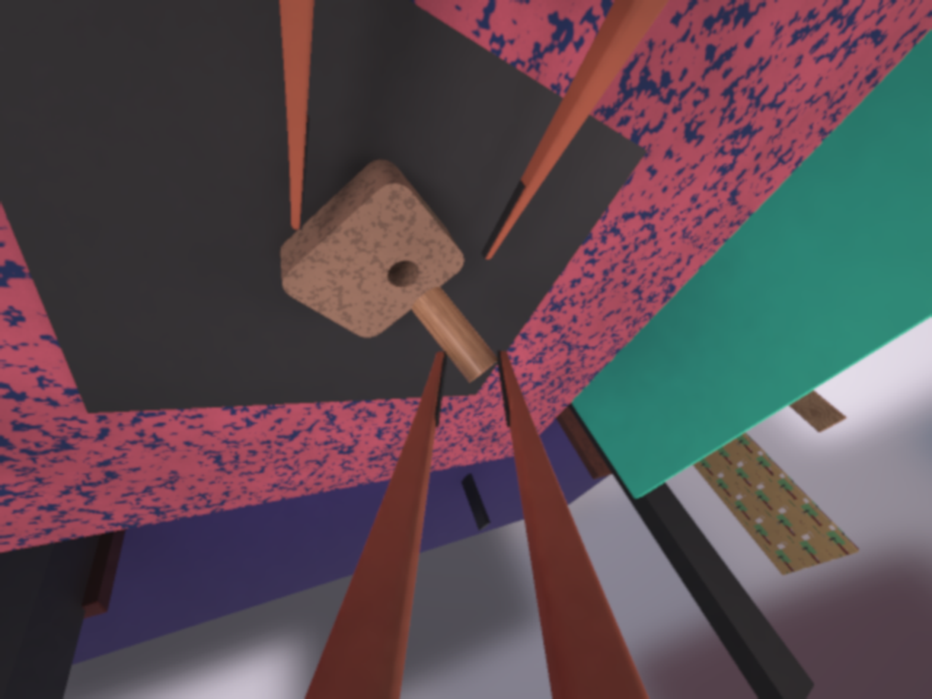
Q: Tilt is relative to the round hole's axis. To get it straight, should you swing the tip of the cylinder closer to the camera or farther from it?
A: farther
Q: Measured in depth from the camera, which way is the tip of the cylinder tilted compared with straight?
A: Toward the camera
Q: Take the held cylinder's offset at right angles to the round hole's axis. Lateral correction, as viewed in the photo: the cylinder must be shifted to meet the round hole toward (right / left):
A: Left
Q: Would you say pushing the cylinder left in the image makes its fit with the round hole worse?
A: No
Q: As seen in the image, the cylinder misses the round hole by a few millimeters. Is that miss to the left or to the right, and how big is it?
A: To the right, 5.3 mm
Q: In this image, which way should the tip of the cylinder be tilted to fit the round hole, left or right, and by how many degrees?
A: Right, 14.4 degrees
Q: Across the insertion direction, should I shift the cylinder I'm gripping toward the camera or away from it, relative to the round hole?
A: I should shift it away from the camera.
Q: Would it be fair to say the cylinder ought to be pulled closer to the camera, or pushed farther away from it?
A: pushed
